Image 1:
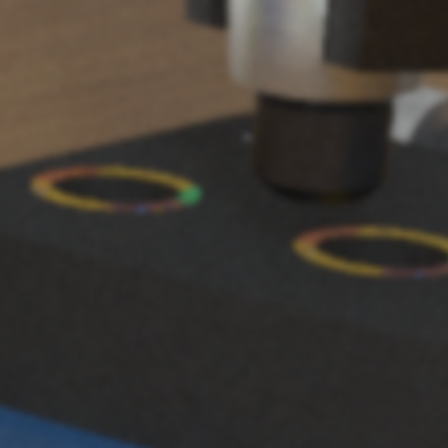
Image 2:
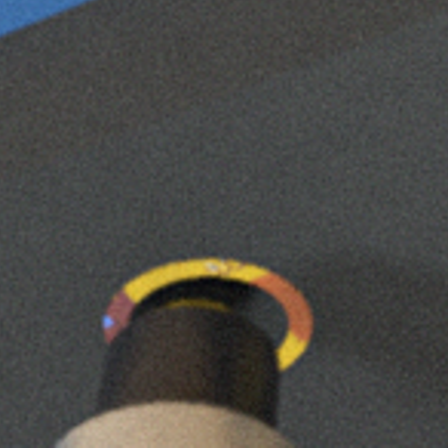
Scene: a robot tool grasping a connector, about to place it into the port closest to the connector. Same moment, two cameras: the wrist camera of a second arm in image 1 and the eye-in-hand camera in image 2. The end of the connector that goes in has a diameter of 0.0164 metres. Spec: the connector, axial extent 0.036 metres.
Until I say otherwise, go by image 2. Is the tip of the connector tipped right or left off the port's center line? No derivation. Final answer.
right
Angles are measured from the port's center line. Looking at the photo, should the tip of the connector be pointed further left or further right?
It should be pointed further left.
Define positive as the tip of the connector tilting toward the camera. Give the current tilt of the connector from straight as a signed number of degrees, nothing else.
-2
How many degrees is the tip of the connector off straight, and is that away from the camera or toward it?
2°, away from the camera
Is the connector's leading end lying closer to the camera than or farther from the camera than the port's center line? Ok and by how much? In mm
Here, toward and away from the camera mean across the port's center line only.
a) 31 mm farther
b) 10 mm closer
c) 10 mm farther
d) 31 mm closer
b
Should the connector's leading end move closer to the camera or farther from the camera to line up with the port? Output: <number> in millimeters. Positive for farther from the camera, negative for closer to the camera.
10
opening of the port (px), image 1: [384, 251]
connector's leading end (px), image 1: [319, 190]
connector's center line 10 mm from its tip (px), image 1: [324, 108]
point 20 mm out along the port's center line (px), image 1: [398, 88]
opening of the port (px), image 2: [208, 327]
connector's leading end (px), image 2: [196, 341]
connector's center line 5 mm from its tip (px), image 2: [189, 390]
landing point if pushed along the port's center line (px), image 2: [201, 265]
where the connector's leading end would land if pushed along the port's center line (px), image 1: [314, 258]
